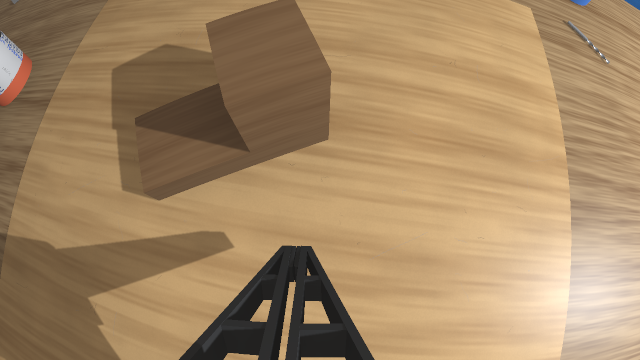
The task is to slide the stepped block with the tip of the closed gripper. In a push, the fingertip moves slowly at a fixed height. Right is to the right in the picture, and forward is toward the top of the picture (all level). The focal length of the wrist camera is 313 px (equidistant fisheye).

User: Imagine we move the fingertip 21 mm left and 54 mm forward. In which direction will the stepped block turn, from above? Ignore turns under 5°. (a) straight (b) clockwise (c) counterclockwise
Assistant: a
